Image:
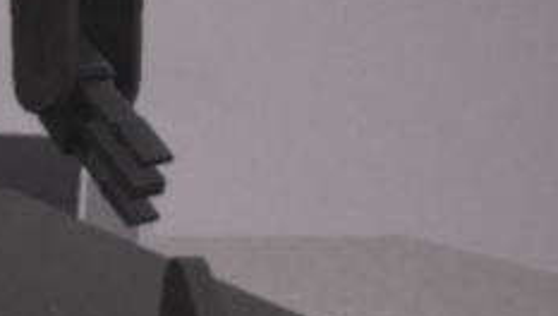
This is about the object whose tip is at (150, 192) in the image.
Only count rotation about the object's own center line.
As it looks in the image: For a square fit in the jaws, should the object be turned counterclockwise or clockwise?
clockwise
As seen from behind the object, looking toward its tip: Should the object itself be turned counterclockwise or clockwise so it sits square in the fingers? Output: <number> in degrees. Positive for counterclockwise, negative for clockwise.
+20
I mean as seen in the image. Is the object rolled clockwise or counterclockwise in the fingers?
counterclockwise
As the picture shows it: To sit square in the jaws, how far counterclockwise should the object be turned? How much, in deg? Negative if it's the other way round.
-20
